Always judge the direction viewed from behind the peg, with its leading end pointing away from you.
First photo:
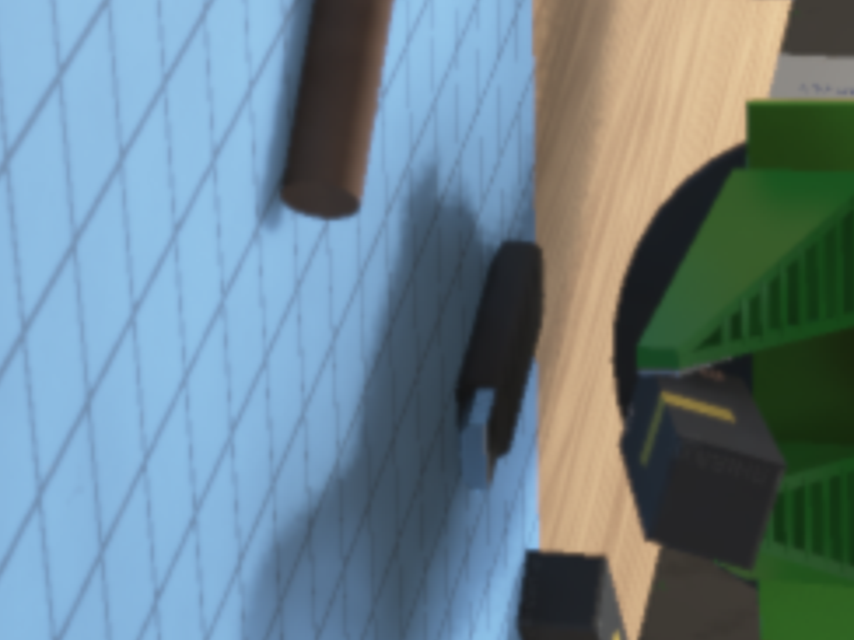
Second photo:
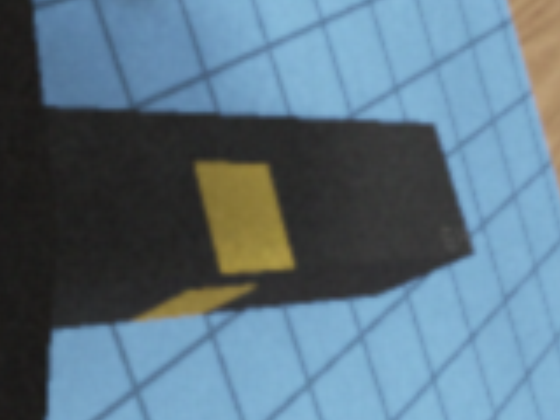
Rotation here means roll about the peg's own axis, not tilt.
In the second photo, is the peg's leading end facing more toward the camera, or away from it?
away
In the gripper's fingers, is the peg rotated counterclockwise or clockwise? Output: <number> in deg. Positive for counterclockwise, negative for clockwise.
19
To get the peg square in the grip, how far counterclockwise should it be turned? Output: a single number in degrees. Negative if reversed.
-19
